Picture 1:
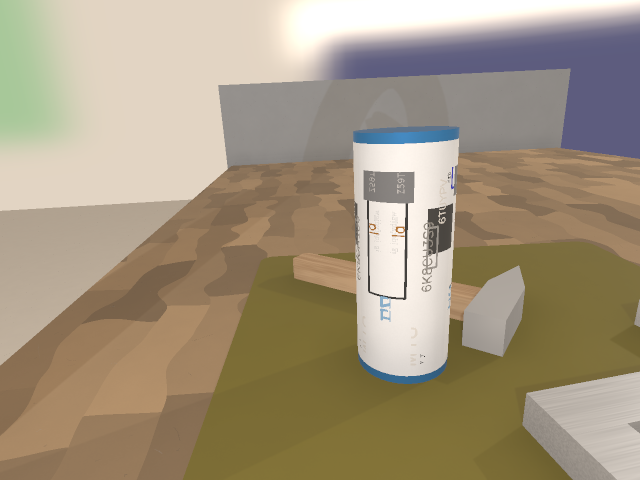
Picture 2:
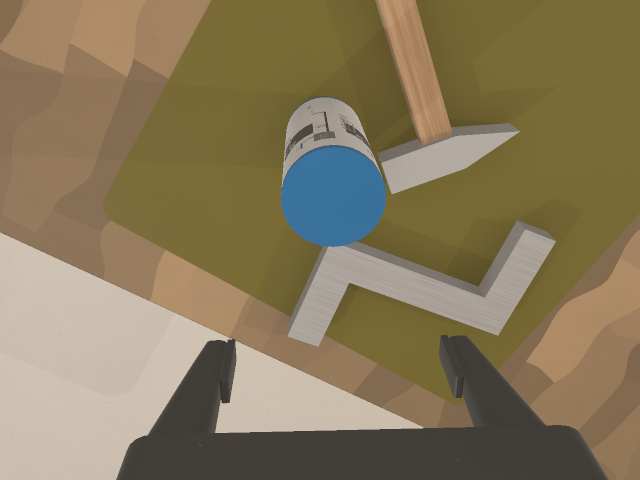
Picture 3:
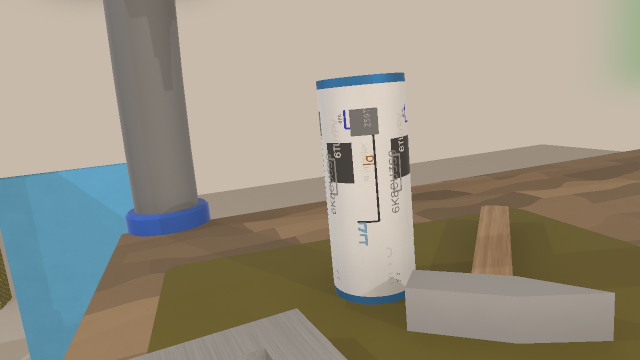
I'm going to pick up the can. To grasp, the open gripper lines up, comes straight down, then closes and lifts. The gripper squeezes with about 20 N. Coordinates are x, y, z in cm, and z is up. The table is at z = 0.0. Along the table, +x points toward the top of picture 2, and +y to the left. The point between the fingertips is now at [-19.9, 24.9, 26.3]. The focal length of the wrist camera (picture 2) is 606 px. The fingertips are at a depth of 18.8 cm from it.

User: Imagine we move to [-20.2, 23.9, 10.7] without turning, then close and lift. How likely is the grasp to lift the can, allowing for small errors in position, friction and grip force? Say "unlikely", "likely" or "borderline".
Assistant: borderline

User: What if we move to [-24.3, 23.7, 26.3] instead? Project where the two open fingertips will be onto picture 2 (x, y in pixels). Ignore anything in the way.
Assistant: [278, 457] and [464, 453]

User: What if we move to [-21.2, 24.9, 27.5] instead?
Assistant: [234, 408] and [444, 404]

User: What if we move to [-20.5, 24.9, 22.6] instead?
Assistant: [246, 304] and [417, 301]

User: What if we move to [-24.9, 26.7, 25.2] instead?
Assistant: [195, 450] and [371, 446]
